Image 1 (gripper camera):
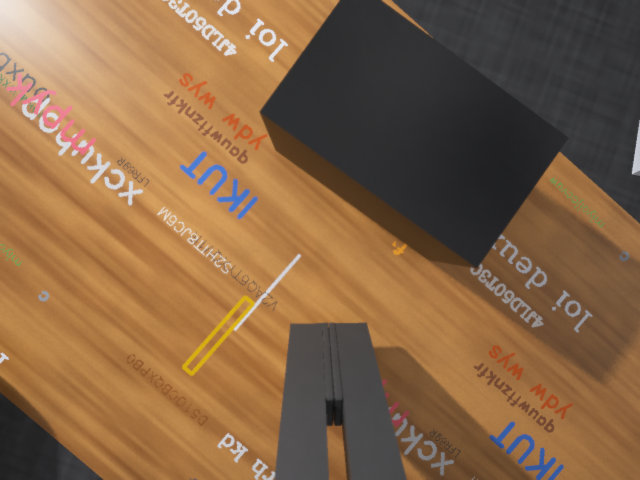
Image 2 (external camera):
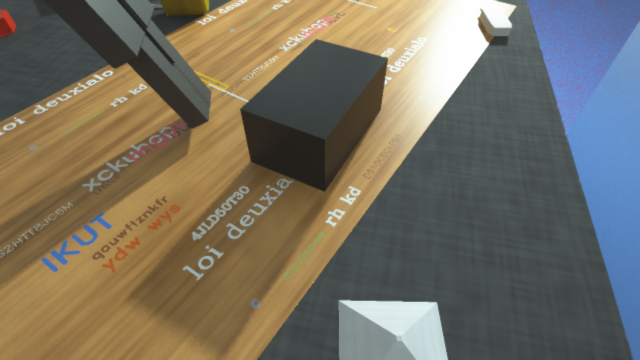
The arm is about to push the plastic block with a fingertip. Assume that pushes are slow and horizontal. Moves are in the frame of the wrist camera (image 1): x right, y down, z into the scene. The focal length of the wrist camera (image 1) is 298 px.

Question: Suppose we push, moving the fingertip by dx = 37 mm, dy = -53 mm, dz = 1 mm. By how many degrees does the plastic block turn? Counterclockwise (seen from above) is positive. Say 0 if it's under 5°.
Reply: 26

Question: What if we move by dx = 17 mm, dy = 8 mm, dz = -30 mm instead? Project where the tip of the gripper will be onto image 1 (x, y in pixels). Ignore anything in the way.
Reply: (387, 393)
